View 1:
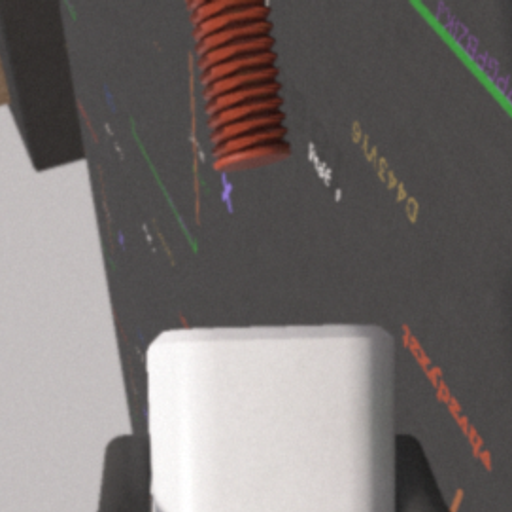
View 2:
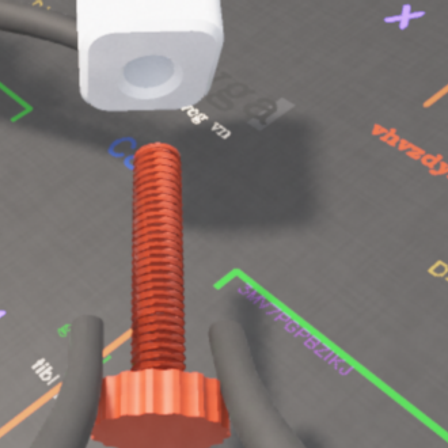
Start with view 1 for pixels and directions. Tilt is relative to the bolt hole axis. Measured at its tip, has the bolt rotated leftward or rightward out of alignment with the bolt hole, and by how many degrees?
Rightward, 8°

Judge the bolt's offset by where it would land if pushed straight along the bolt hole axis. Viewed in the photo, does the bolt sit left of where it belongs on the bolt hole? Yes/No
Yes

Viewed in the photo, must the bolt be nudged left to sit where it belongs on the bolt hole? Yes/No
No

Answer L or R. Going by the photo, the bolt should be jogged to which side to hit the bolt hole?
R

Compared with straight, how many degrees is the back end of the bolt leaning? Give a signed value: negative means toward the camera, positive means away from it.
-5°

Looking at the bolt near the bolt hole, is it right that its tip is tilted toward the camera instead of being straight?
No
